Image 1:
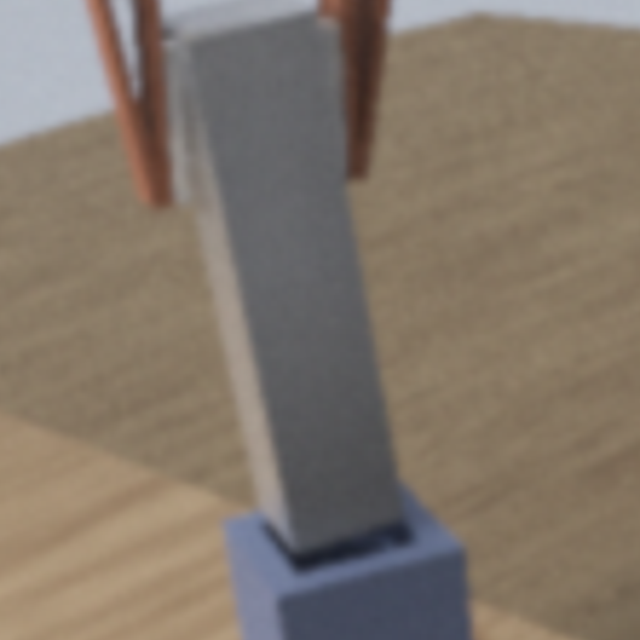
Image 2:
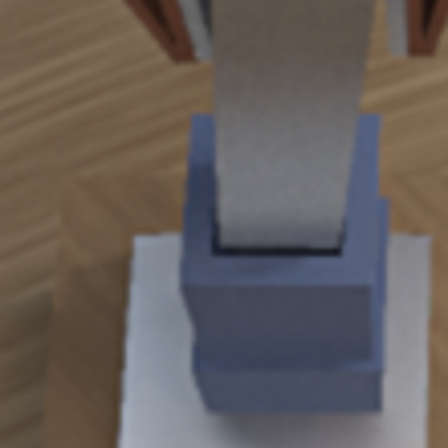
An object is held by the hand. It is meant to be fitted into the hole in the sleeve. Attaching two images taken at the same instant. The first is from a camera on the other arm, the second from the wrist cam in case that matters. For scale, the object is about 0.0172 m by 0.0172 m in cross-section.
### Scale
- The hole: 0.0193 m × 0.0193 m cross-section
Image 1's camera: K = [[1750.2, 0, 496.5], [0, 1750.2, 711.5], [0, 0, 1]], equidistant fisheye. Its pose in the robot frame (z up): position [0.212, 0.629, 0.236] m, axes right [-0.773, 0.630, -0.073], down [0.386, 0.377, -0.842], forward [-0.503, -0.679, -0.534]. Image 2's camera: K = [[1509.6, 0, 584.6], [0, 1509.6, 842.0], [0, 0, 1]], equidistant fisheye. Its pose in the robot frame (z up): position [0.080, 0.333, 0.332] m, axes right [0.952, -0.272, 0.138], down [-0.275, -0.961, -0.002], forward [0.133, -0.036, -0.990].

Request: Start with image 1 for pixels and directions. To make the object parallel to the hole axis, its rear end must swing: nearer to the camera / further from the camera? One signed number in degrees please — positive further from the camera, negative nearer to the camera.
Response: 2.0
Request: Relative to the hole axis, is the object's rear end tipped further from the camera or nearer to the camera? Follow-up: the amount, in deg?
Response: Nearer, 2.0°
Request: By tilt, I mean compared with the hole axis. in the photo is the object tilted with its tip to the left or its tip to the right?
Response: right
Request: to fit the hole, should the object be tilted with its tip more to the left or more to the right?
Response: left
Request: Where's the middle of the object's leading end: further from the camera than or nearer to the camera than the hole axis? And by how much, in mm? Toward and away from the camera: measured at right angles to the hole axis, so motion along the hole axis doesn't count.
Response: Further, 0.8 mm
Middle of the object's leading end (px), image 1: (332, 517)
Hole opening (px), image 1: (339, 533)
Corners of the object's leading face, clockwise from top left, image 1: (268, 513), (363, 482), (399, 521), (300, 554)
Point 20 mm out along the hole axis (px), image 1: (323, 408)
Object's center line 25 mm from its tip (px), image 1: (301, 363)
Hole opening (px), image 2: (280, 197)
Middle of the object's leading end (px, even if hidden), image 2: (282, 196)
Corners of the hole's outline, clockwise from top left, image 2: (220, 140), (348, 140), (342, 256), (211, 256)
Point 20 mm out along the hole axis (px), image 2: (272, 138)
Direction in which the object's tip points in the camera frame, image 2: [-0.21, 0.02, 0.98]
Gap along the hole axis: 2.3 mm
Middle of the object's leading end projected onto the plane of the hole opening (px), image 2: (282, 202)
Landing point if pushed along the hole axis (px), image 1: (334, 531)
